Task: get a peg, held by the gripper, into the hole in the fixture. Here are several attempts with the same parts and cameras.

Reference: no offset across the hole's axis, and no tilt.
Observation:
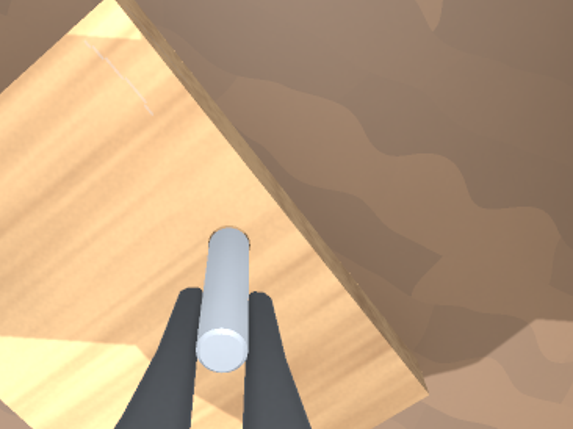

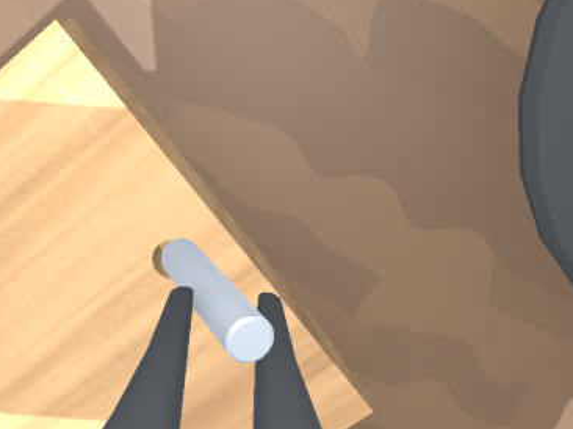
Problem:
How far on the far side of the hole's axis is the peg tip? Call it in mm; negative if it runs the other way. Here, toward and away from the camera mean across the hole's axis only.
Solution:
-2
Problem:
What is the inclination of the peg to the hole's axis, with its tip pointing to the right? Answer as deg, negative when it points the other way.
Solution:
-19

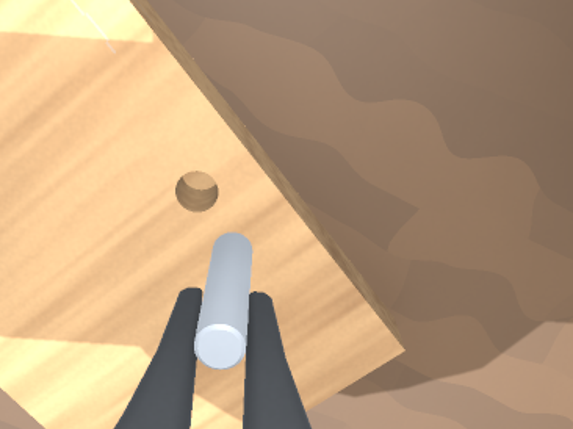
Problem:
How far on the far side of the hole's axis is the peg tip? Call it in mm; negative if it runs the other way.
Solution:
8
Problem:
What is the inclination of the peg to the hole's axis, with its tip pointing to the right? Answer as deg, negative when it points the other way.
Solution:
2
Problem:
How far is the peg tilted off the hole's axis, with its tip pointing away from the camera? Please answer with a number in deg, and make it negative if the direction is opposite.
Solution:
2

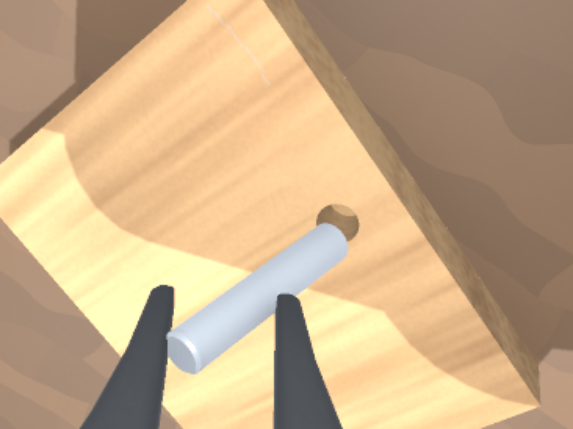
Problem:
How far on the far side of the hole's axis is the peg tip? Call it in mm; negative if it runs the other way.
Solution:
1
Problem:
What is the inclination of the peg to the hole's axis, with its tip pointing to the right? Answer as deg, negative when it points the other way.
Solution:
21
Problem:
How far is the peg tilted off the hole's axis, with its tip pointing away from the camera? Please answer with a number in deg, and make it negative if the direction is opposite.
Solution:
-14

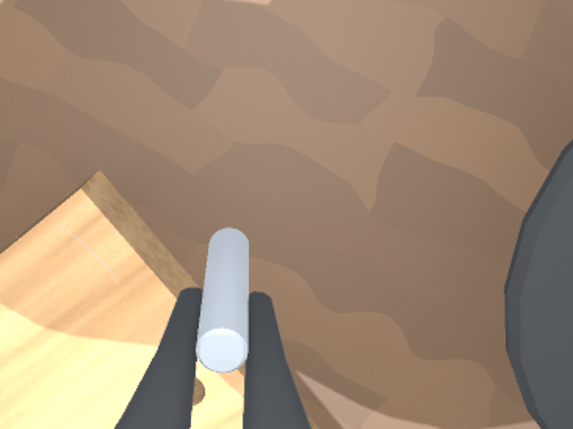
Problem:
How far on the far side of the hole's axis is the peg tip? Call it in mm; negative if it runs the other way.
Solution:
-30
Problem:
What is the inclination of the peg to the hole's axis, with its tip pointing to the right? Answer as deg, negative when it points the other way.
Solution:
-5
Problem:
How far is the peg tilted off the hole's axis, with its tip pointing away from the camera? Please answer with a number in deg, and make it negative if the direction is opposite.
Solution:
-2

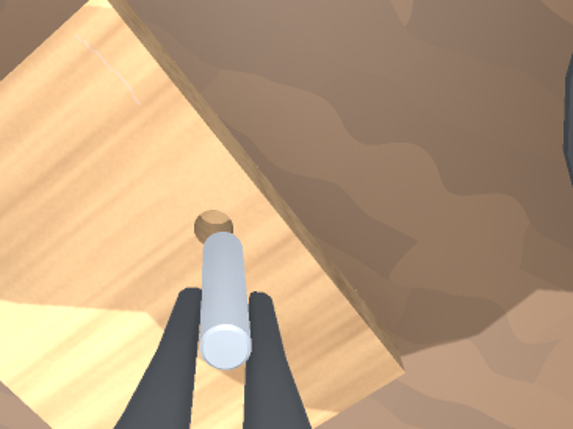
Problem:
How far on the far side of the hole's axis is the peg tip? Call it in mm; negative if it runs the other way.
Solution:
0
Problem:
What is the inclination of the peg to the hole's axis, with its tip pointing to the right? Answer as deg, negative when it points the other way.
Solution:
-2
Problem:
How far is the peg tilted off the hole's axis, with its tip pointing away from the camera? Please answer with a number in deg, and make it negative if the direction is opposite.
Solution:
2

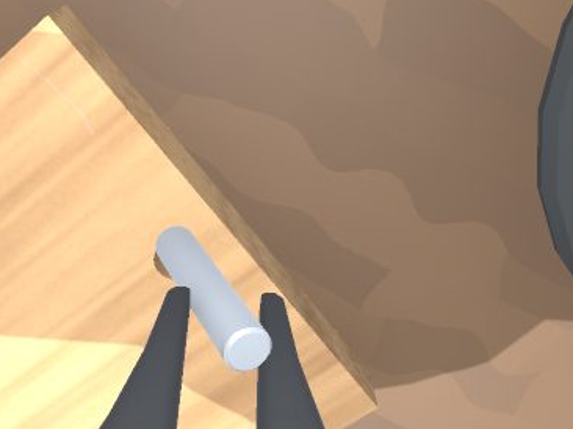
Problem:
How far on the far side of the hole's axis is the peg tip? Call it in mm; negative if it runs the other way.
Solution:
-3
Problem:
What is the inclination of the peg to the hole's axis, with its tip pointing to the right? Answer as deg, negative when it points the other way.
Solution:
-21
